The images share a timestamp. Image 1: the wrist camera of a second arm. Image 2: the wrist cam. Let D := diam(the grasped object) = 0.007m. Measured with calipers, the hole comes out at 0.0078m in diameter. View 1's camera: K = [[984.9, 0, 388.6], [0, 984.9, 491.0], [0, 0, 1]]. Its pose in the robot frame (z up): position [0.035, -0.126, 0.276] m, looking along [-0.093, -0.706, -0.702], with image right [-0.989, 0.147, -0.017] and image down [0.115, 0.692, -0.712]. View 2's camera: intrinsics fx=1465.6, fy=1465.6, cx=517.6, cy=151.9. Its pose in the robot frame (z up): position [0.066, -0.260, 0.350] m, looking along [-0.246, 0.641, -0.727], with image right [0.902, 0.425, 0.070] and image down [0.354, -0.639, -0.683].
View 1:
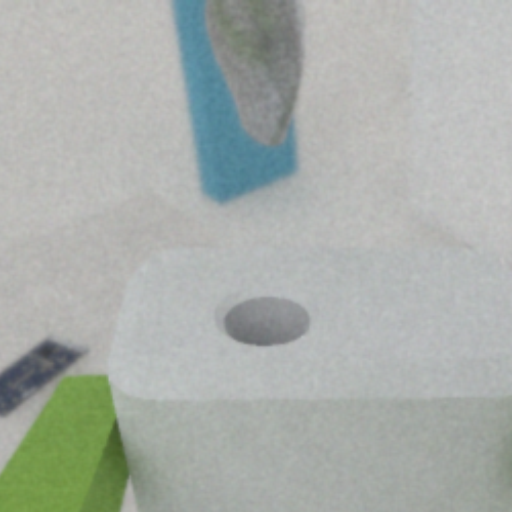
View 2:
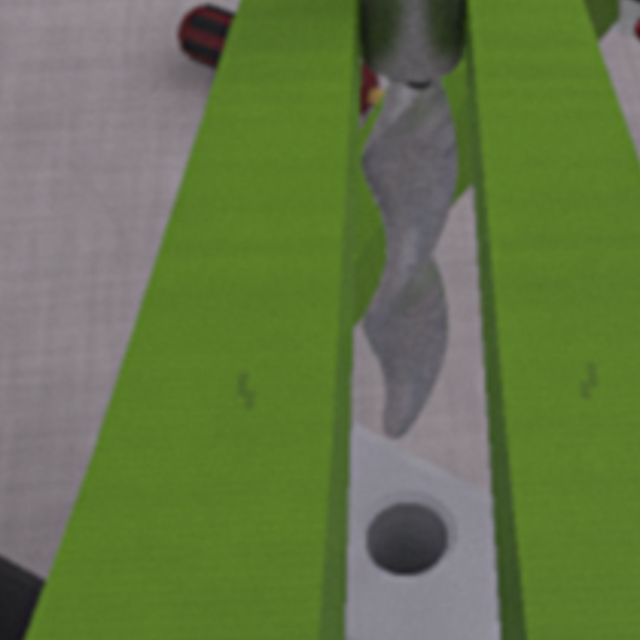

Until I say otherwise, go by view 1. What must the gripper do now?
Tilt the grasped object's back end 3° further from the camera, pivoting on its leading end. Shift the grasped object 1 mm to the left and 1 mm further from the camera. Then guide it straight in.
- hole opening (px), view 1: (266, 314)
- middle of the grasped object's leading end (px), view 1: (262, 123)
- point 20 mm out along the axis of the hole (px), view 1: (251, 91)
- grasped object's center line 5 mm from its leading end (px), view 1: (258, 57)
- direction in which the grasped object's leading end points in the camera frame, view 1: [-0.03, 0.66, 0.75]
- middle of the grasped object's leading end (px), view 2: (403, 406)
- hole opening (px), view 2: (406, 534)
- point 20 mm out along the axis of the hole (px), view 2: (402, 406)
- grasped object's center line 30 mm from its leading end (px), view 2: (409, 141)
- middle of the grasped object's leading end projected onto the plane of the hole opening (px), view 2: (406, 521)
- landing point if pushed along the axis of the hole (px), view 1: (274, 321)
